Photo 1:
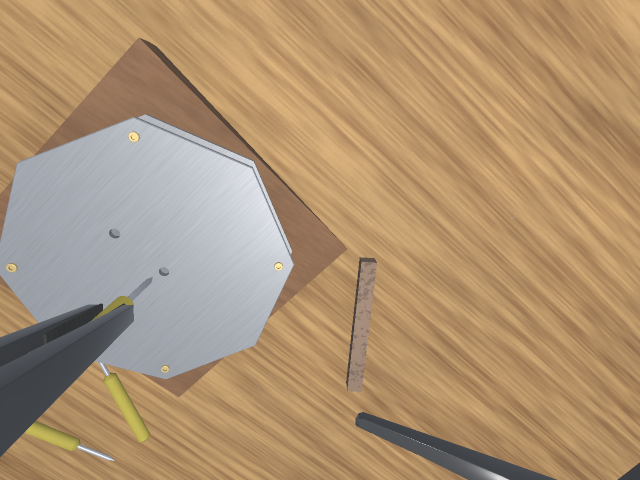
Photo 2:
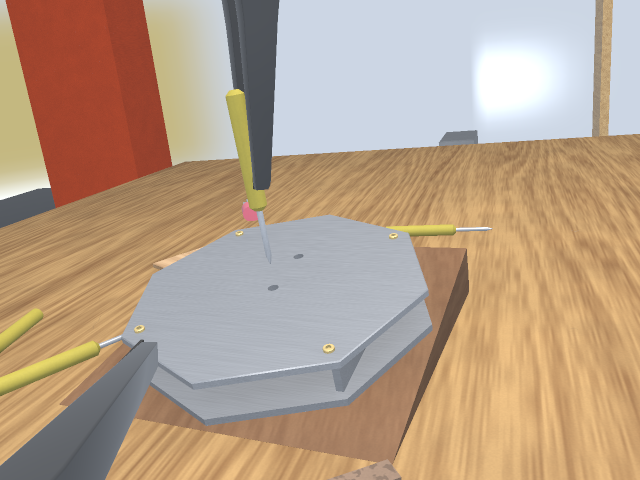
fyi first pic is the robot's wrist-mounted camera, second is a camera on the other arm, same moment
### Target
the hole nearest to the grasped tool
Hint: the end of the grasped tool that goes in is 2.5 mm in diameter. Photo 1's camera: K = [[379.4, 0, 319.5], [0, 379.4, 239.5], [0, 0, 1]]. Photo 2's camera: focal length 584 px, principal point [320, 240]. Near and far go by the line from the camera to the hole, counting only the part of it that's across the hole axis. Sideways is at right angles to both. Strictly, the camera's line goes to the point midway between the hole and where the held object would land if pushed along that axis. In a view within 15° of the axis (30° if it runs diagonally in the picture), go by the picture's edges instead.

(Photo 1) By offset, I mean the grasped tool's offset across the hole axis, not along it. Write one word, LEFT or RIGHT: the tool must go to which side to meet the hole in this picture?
RIGHT

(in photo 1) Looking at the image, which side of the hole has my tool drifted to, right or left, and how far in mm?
Left, 3.1 mm

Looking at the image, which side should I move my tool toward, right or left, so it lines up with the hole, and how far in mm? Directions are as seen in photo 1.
Right, 3.1 mm

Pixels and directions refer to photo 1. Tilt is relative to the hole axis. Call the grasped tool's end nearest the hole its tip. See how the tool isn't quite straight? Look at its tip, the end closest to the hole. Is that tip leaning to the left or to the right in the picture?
Right

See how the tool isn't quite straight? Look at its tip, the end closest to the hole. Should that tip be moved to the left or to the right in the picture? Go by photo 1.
Left
